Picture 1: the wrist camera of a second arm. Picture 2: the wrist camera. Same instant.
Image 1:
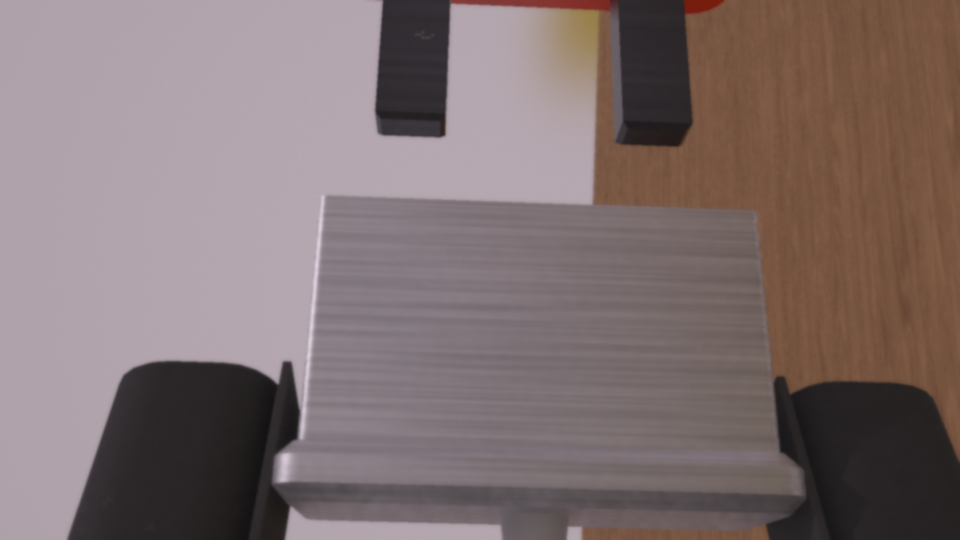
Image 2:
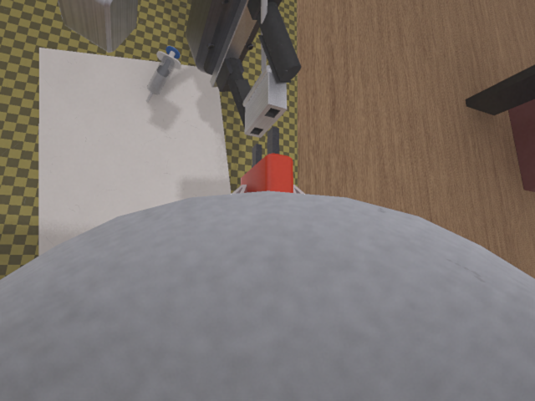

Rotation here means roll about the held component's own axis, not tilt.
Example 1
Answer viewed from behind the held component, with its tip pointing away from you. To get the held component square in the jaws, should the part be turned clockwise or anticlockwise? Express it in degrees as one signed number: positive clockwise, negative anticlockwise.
-25

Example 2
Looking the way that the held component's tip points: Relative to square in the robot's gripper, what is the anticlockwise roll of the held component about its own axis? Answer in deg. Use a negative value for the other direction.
-25

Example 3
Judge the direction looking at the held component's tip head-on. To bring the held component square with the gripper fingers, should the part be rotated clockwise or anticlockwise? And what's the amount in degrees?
clockwise, 25°

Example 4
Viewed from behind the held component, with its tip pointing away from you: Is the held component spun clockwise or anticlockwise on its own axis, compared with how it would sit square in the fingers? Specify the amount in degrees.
clockwise, 25°
